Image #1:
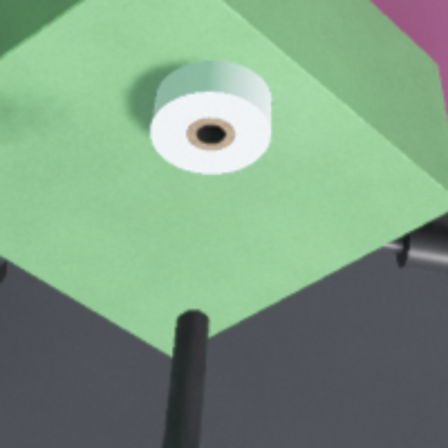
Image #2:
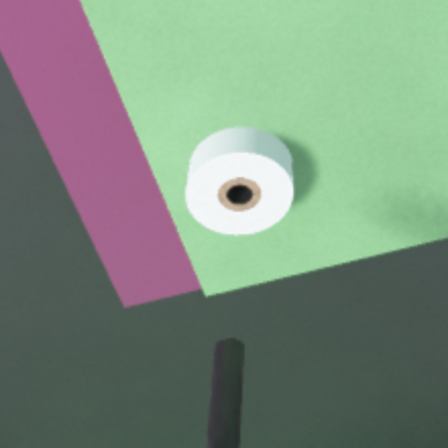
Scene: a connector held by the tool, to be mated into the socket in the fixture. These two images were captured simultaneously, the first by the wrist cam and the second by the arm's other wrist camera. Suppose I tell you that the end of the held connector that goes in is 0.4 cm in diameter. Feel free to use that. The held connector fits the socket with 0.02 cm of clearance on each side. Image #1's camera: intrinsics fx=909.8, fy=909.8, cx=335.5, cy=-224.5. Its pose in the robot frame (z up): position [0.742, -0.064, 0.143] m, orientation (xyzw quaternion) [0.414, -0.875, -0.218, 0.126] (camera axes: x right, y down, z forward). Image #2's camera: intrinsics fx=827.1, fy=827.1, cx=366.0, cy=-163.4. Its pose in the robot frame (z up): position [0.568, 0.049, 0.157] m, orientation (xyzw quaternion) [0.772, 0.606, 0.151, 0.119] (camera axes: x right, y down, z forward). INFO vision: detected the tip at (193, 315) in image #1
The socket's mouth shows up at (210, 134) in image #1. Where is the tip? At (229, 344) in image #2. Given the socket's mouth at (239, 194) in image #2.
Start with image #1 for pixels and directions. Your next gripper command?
It's lined up and straight, so slide it straight in.
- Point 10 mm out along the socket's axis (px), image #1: (205, 196)
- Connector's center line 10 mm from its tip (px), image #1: (184, 407)
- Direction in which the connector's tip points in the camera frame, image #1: [-0.04, -0.49, 0.87]
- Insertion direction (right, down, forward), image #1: [-0.04, -0.49, 0.87]
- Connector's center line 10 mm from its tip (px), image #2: (224, 421)
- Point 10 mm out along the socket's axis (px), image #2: (236, 245)
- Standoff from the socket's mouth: 26 mm
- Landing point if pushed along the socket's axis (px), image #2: (240, 194)
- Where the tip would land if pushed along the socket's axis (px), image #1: (210, 134)
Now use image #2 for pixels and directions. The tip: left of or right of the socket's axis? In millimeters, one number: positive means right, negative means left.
0
